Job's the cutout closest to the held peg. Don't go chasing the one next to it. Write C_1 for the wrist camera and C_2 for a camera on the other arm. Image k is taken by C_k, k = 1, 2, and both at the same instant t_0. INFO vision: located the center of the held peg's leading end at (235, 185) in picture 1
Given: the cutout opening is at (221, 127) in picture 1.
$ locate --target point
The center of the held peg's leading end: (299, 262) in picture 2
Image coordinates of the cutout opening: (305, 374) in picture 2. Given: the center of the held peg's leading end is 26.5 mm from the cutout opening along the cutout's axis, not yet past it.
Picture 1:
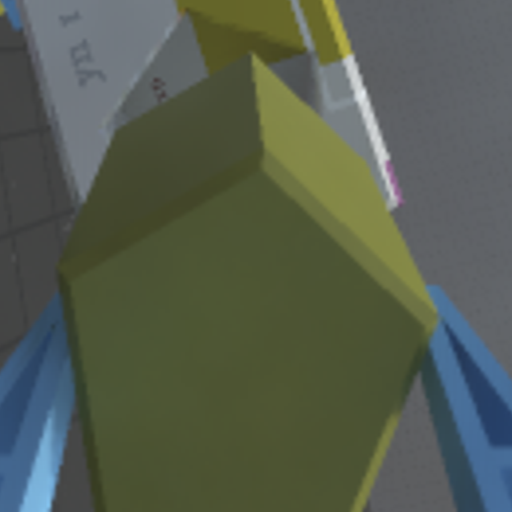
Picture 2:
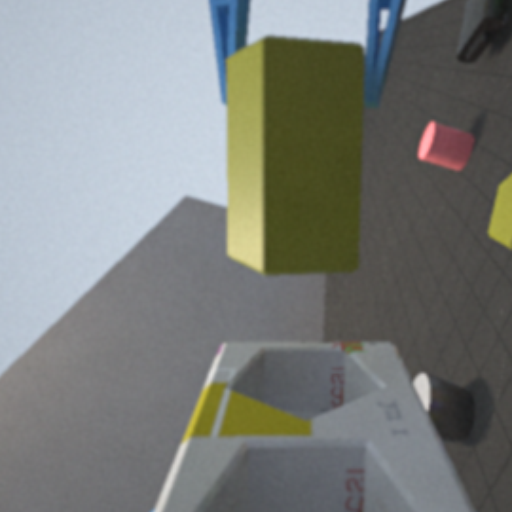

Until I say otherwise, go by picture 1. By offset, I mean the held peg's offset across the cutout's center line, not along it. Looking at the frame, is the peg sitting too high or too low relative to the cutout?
Too low
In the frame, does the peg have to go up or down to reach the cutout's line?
It has to go up in the frame.
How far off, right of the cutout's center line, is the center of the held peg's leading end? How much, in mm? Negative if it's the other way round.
+2
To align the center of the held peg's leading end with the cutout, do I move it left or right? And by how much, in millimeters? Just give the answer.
2 mm left
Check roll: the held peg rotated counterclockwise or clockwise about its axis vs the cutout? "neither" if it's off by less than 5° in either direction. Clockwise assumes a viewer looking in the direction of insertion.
Clockwise
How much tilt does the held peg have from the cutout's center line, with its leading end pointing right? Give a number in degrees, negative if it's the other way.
-1
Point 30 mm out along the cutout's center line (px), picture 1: (216, 181)
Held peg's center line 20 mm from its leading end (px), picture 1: (236, 245)
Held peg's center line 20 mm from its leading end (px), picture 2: (300, 174)
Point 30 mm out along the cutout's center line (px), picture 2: (307, 248)
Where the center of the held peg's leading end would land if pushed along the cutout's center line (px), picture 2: (298, 370)
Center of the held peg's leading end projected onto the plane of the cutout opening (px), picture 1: (236, 136)
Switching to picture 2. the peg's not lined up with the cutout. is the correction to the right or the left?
to the right
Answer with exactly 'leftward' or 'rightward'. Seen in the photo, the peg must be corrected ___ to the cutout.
rightward
